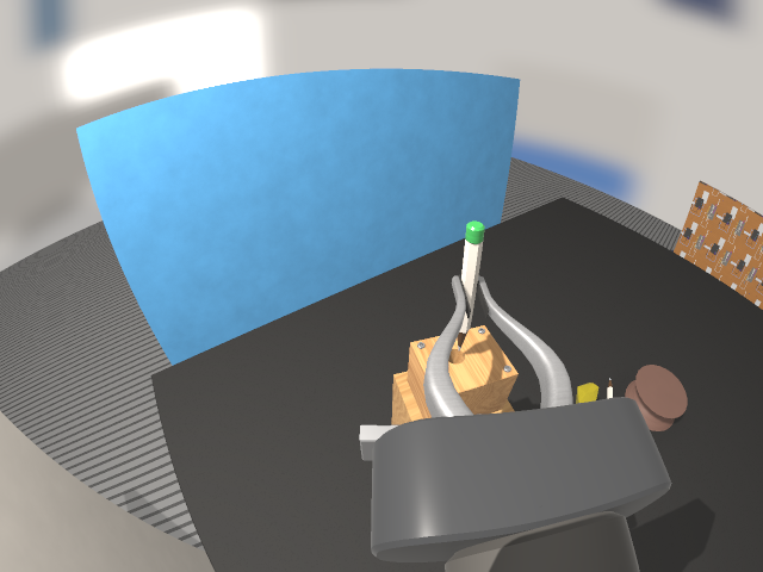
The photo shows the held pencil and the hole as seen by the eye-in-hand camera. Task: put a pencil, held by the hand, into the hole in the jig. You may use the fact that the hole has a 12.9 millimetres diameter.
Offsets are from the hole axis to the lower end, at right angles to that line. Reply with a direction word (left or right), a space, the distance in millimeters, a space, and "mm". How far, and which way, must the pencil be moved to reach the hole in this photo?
left 1.7 mm
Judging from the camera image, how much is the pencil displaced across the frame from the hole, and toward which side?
1.7 mm toward the right
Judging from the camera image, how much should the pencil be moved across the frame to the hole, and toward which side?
1.7 mm toward the left
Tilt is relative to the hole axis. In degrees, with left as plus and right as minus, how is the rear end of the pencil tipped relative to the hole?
+2.3°
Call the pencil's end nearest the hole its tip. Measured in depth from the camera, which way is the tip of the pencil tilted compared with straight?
Away from the camera
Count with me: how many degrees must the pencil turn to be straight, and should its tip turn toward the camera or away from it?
2.1 degrees, toward the camera.
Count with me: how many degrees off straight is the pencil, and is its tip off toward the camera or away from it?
2.1 degrees, away from the camera.
